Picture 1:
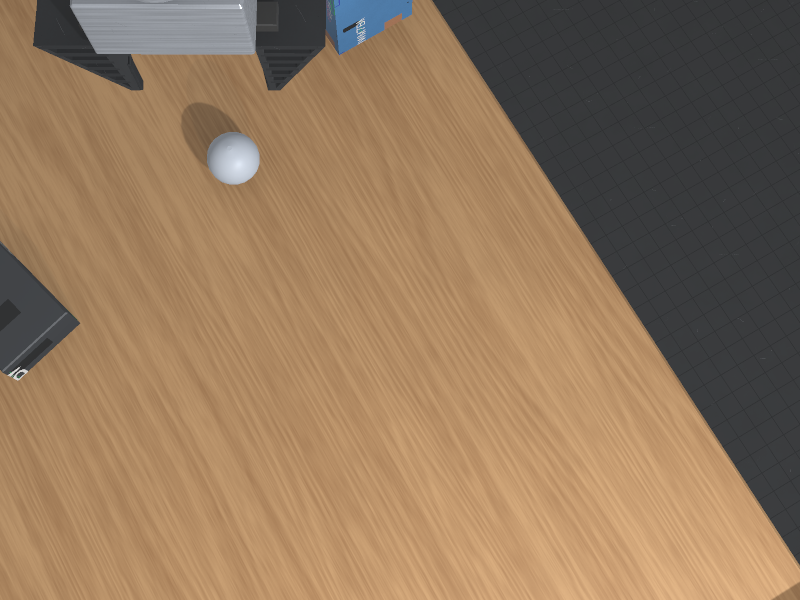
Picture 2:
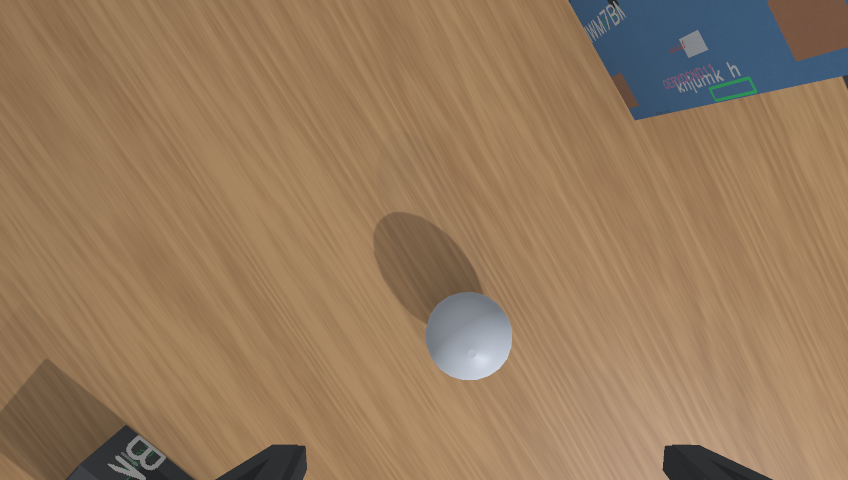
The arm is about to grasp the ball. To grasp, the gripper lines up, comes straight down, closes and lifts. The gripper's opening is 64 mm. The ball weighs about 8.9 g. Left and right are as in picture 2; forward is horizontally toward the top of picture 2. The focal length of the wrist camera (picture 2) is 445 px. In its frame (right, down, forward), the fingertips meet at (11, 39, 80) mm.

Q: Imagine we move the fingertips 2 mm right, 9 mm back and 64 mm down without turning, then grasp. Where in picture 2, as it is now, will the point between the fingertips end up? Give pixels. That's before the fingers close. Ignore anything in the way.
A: (468, 355)

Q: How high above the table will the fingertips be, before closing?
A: 29 mm

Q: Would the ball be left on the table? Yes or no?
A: Yes
